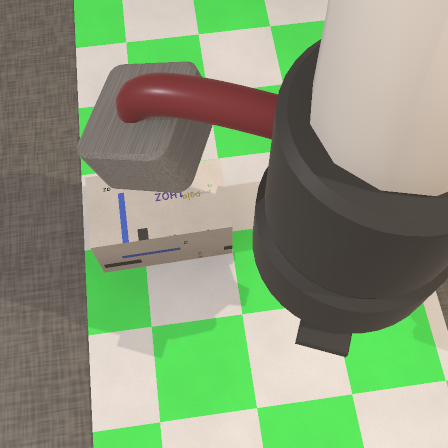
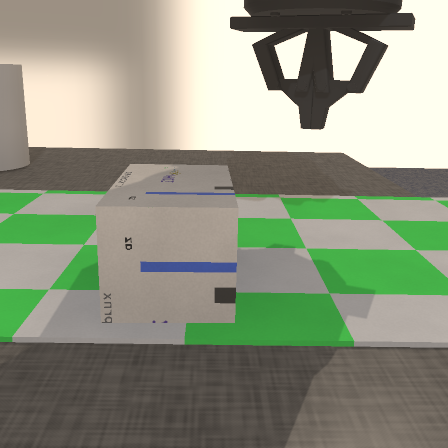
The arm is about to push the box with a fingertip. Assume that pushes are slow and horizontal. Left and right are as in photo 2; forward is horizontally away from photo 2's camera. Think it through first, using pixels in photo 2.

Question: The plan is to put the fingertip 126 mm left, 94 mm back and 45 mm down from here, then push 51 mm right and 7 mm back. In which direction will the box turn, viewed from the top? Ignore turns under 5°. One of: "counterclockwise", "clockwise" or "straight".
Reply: Center of mass: (174, 231)
Path: (17, 264) to (147, 273)
Looking along the push, its line passes 20 mm right of the center of mass.
Pushing on the right turns it counterclockwise.
Answer: counterclockwise
